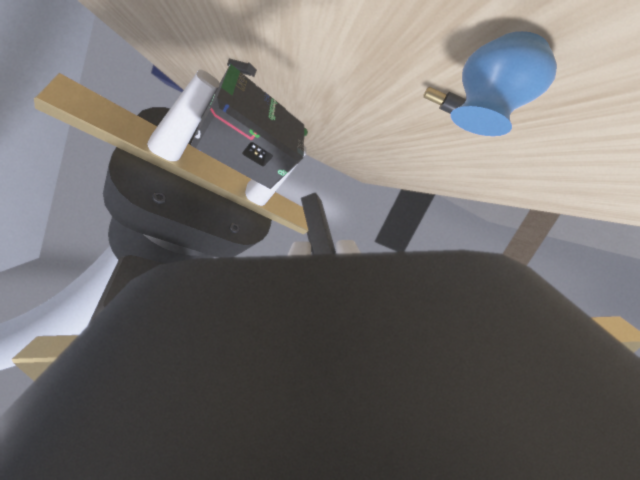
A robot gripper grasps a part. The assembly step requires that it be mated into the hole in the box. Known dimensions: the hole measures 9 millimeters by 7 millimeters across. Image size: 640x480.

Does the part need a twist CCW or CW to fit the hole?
It needs a 28° twist CCW.
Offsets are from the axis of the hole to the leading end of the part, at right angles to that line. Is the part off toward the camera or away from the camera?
away from the camera
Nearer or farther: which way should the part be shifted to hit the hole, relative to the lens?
Nearer
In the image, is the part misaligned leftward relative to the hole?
No
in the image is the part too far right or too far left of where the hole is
too far right
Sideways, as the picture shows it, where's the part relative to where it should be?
Too far right
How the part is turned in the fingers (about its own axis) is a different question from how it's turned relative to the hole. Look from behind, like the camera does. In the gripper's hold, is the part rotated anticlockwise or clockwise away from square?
It's rotated anticlockwise by 17 degrees.
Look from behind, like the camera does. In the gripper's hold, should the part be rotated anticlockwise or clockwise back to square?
It should be rotated clockwise by 17 degrees.
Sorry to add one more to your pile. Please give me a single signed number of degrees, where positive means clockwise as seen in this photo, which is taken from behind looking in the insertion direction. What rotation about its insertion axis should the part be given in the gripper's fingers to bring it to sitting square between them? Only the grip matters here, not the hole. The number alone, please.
17
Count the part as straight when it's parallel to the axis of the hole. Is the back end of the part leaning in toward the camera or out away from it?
away
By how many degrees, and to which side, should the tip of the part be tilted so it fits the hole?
14° to the right
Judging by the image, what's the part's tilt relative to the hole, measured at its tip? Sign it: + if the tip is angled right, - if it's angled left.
-14°
